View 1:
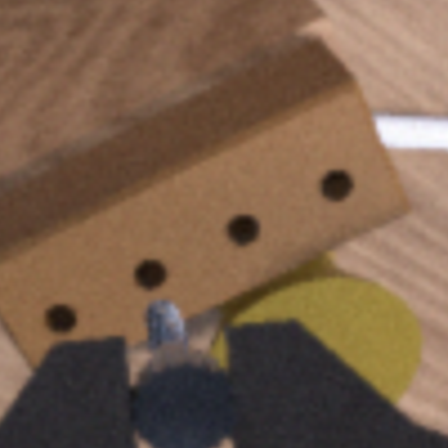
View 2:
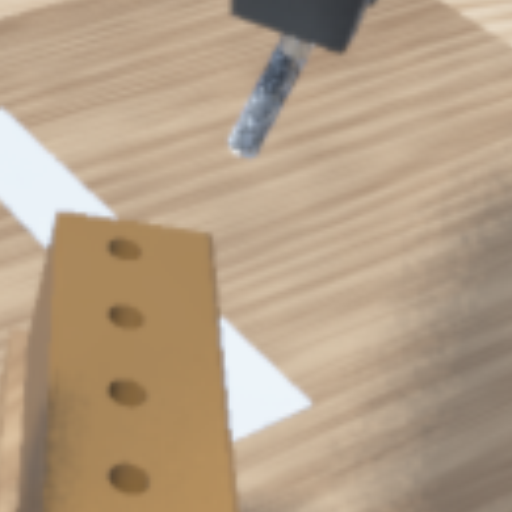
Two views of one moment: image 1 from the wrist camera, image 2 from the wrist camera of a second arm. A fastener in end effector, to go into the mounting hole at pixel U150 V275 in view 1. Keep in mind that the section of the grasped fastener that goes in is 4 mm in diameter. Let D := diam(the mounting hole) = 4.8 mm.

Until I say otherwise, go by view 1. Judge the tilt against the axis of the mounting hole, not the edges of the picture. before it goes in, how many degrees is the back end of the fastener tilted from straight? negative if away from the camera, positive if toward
+11.3°
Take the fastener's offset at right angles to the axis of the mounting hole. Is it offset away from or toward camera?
Toward
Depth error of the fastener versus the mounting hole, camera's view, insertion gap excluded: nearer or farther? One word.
nearer
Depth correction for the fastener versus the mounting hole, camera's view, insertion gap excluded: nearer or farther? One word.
farther
